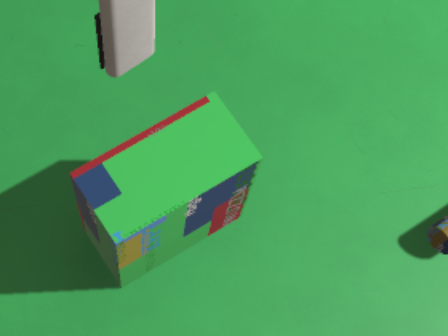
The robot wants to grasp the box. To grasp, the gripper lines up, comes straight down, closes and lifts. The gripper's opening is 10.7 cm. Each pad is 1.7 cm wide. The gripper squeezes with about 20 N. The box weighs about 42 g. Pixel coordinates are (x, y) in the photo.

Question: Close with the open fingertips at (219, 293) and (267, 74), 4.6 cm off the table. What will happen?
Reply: A finger catches its edge, and pushes it aside.
